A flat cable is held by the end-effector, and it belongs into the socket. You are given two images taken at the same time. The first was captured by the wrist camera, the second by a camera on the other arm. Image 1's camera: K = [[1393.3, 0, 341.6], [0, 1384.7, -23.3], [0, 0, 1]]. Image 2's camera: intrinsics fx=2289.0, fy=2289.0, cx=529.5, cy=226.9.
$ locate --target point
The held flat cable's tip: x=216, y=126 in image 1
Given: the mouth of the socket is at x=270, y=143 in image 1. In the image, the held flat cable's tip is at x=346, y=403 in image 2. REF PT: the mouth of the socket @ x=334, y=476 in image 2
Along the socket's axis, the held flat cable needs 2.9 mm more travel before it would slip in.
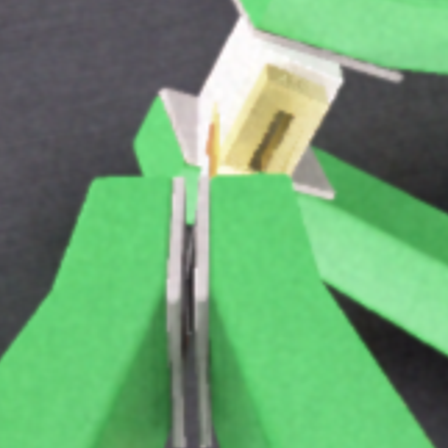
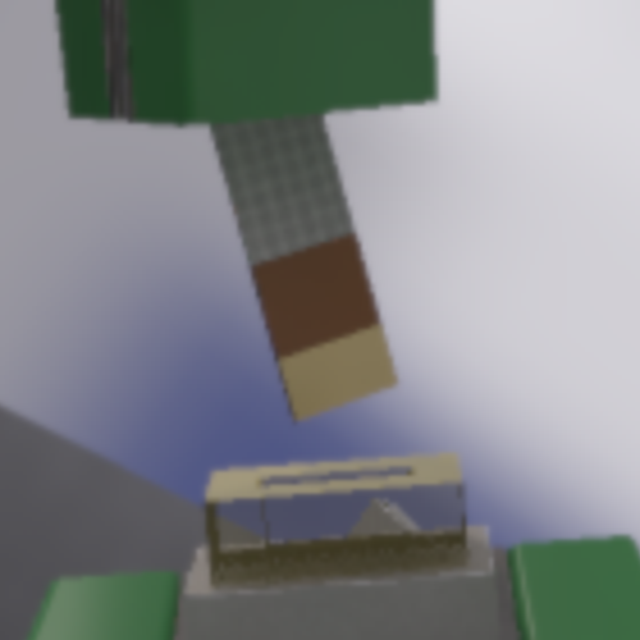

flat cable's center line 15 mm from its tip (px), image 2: x=281, y=170
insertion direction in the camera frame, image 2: [0.06, 0.99, 0.12]
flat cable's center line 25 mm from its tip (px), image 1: x=191, y=278
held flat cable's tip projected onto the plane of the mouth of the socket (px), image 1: x=217, y=114
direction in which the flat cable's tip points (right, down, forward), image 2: [0.26, 0.96, 0.11]
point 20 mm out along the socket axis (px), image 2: x=310, y=138
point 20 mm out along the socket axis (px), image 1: x=276, y=233
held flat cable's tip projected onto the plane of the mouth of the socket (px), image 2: x=350, y=449
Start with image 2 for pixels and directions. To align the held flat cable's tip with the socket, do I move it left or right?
left
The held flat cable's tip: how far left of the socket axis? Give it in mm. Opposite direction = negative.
-1.0
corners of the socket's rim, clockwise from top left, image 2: x=262, y=478, x=407, y=467, x=407, y=474, x=261, y=485
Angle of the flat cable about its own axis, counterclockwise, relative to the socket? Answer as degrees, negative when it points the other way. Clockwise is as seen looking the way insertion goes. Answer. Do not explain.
+26
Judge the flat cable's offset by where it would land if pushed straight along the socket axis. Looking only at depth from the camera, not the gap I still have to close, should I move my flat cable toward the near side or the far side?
Toward the near side.
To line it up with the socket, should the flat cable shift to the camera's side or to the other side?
the camera's side
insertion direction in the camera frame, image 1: [-0.08, -0.37, 0.93]
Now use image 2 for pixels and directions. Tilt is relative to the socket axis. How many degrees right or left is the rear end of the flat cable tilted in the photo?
11° left.
